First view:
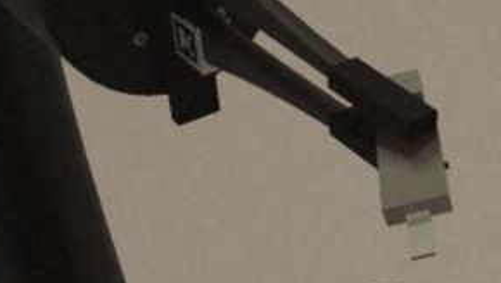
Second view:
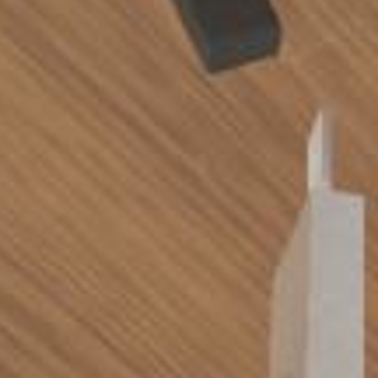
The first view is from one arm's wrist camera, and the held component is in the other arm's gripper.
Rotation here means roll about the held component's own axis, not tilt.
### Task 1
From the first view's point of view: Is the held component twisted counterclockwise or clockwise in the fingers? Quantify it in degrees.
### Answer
Counterclockwise, 16°
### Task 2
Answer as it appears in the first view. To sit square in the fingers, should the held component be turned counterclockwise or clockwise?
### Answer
Clockwise
